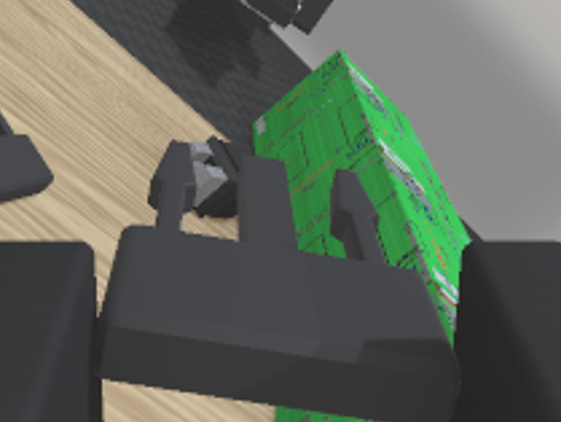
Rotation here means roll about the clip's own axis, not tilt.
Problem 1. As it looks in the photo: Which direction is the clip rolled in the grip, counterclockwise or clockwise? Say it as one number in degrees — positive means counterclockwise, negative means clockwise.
-11
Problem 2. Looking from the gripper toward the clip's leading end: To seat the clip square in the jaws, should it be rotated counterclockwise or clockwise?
Counterclockwise
